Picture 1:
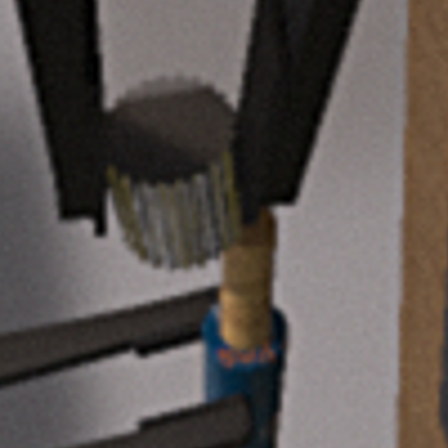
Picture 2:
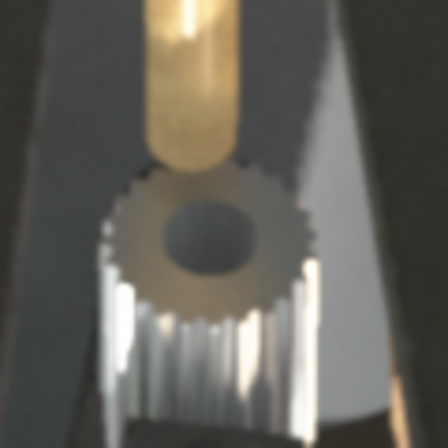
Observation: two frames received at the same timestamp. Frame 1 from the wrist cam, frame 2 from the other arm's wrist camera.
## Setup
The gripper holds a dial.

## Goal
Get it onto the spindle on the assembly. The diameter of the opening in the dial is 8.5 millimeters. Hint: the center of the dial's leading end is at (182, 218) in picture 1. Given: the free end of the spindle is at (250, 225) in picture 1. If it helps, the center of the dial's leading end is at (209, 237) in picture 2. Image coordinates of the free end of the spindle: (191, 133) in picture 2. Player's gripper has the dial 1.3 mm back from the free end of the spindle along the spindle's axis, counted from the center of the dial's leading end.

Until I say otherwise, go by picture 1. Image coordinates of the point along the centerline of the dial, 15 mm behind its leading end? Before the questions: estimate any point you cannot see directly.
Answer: (169, 150)
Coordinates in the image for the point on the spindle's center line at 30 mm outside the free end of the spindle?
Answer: (257, 73)
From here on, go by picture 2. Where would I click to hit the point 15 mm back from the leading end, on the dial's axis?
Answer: (209, 378)
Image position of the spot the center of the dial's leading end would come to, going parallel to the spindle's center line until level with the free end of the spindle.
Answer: (209, 226)
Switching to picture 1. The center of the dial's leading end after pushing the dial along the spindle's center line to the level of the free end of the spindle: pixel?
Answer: (182, 223)
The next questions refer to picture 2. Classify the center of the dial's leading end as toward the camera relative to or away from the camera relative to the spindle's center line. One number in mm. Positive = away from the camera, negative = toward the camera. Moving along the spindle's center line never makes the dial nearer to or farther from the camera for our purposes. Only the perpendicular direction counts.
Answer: -9.9
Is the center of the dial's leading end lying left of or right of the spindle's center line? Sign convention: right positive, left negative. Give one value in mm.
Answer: 1.7
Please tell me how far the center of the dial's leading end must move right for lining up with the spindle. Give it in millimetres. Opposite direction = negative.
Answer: -1.7
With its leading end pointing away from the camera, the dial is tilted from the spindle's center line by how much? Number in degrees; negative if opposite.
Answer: 5
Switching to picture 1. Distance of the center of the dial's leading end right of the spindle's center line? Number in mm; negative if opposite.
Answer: -10.0
